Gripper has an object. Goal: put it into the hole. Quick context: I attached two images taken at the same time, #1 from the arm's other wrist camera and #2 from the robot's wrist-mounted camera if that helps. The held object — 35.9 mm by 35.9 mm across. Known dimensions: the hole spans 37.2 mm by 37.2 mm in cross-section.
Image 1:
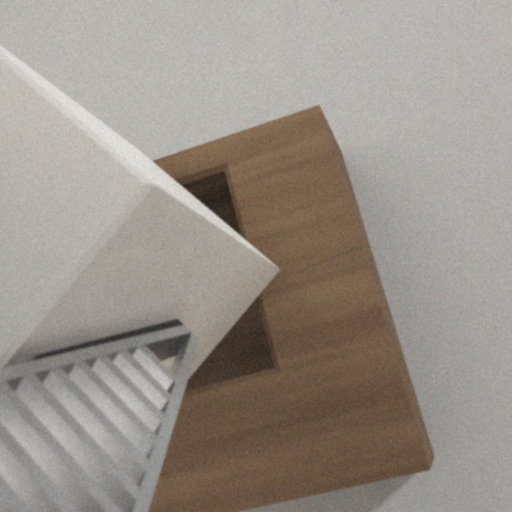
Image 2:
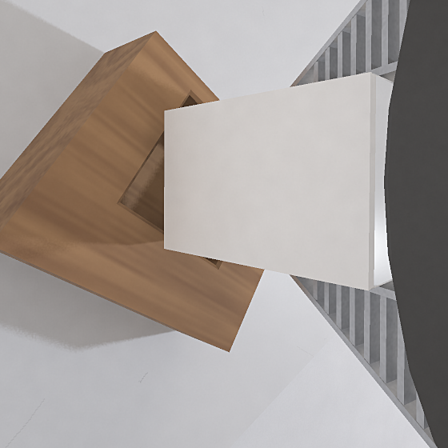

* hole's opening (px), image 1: (152, 292)
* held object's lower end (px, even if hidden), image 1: (141, 283)
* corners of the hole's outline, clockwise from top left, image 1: (46, 226), (223, 169), (273, 367), (79, 418)
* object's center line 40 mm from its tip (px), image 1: (29, 245)
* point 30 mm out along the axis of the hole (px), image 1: (79, 267)
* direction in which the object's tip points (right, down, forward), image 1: [0.31, 0.22, 0.93]
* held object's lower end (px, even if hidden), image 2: (216, 180)
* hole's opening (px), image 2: (205, 183)
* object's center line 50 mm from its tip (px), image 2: (366, 181)
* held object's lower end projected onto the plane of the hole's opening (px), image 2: (206, 180)
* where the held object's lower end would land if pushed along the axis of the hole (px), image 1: (151, 286)

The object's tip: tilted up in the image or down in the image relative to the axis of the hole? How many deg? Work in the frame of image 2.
0 degrees

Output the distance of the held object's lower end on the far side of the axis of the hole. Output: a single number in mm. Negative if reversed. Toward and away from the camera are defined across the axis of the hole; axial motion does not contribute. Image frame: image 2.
1

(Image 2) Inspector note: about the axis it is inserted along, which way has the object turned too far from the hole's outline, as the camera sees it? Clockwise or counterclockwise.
counterclockwise

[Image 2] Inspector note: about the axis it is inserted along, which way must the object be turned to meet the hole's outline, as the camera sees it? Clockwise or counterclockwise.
clockwise

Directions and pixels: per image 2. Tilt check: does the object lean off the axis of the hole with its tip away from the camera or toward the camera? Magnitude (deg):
0 degrees

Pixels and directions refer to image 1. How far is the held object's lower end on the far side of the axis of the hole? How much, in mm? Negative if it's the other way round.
1
